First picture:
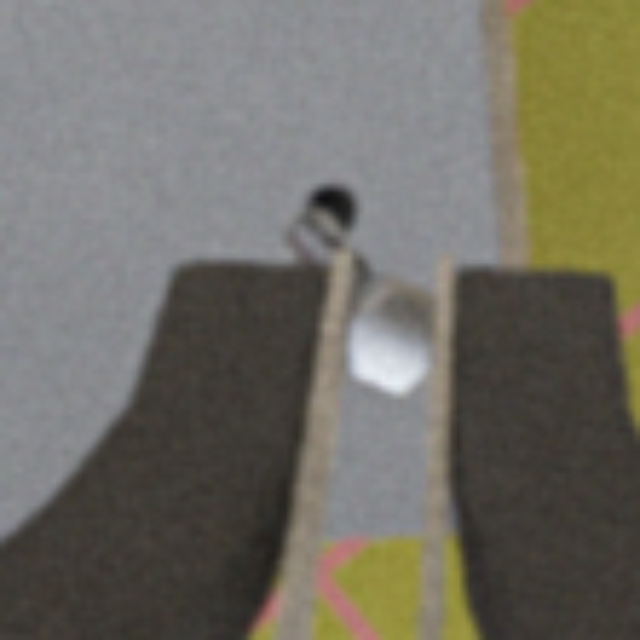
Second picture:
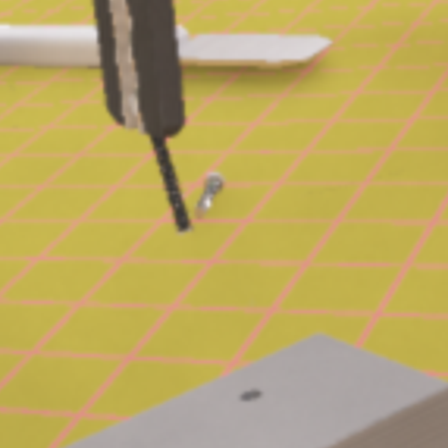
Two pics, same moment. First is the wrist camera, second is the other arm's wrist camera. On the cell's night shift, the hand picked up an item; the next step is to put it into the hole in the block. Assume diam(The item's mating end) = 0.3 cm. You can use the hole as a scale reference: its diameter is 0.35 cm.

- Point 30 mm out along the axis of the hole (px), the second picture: [214, 216]
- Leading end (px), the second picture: [185, 231]
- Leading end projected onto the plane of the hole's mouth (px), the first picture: [338, 135]
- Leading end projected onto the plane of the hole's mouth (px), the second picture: [223, 405]

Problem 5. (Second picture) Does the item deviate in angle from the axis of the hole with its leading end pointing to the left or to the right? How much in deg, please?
5 degrees right
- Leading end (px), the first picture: [310, 235]
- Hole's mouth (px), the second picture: [250, 395]

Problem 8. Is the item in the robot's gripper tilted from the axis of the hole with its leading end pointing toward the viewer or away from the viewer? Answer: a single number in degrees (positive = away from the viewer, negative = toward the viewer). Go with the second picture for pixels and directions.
-14

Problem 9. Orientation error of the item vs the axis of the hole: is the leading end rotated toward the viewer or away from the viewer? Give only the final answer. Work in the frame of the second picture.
Toward

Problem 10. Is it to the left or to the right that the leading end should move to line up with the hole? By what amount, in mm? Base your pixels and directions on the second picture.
4.6 mm right
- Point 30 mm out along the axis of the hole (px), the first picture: [301, 329]
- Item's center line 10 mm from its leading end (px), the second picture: [166, 166]
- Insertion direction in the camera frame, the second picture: [0.21, 0.87, 0.44]
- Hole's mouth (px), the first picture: [331, 210]

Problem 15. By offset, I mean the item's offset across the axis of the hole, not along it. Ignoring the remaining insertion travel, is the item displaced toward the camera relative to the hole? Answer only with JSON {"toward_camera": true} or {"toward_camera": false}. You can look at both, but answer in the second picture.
{"toward_camera": true}

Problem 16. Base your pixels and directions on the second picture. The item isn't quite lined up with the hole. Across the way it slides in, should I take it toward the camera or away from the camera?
away

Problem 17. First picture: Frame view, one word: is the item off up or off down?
up
